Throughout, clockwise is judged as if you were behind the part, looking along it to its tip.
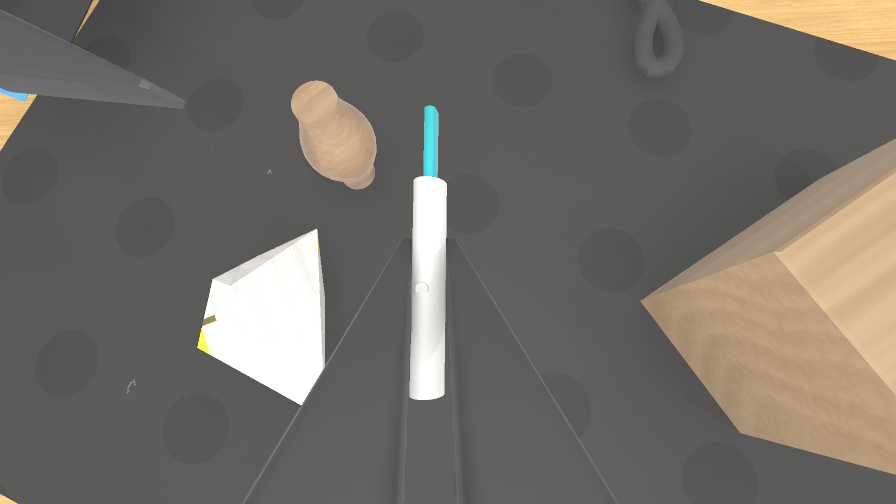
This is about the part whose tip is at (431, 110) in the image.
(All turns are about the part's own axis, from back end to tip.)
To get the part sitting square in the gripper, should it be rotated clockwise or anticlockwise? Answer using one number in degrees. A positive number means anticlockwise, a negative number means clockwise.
-14

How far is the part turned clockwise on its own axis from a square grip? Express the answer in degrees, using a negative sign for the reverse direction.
-14
